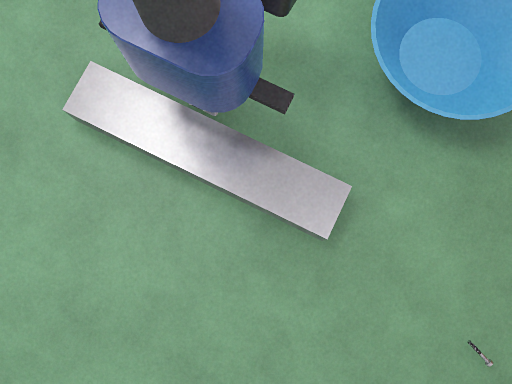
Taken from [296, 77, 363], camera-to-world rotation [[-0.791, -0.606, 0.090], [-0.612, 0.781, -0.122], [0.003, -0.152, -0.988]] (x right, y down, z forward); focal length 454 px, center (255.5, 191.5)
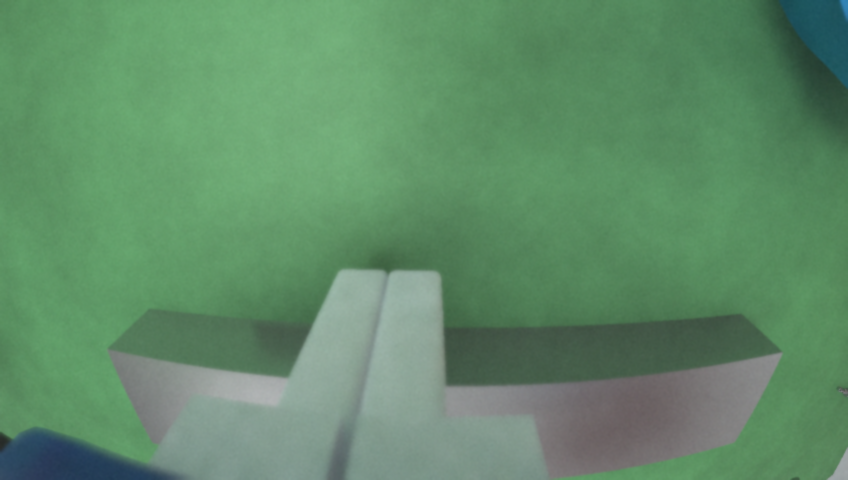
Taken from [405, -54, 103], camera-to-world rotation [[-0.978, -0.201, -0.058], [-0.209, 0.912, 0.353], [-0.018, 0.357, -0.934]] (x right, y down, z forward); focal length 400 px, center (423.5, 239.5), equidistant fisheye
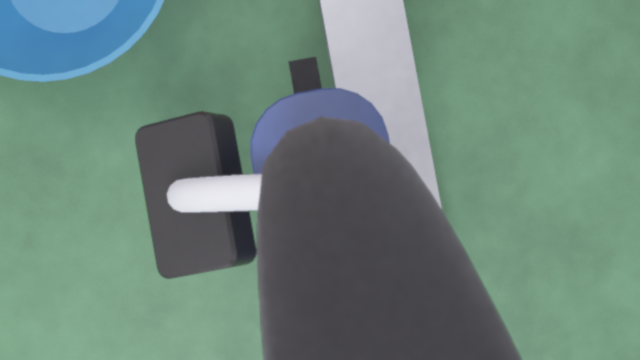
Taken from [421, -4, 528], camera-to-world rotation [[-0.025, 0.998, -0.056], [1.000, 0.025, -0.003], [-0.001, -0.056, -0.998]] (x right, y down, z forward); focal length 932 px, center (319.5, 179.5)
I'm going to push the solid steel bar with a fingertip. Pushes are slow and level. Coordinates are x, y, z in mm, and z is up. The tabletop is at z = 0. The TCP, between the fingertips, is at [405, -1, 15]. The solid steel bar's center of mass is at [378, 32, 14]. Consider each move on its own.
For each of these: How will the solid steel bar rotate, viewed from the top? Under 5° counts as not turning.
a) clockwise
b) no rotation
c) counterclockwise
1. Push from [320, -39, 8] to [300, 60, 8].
a
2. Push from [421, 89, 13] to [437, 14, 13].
a
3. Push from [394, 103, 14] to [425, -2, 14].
a
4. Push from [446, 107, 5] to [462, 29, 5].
a
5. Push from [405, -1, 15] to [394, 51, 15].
c
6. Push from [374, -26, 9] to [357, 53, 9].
a
